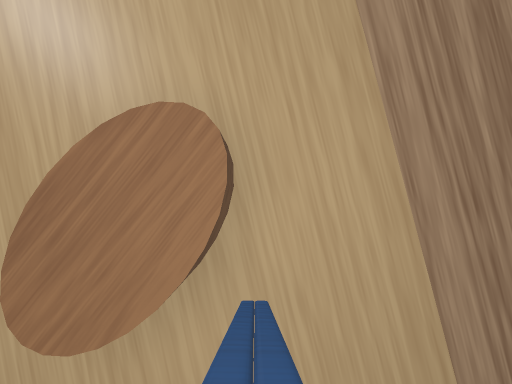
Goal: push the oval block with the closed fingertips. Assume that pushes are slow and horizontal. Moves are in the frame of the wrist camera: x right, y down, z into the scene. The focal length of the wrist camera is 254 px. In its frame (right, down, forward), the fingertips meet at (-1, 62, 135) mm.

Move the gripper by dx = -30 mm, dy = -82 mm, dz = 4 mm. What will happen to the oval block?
It slides, and turns counterclockwise by about 25° (seen from above).
